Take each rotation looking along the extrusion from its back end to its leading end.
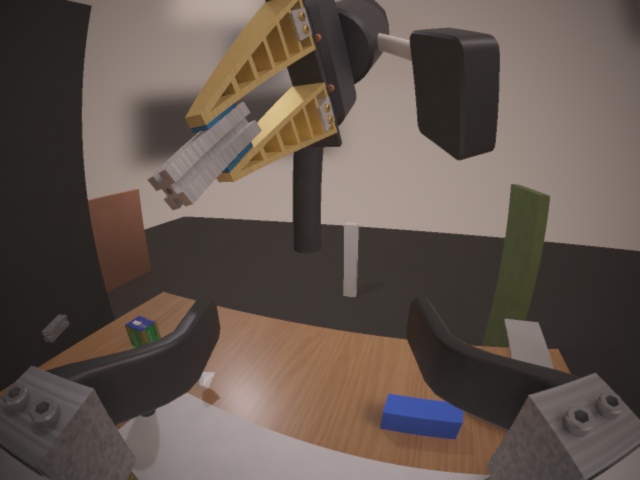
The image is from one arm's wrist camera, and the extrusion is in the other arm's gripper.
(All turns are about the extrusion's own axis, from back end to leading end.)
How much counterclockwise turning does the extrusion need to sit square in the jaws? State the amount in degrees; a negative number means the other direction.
14
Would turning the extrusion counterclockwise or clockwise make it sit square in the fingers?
counterclockwise
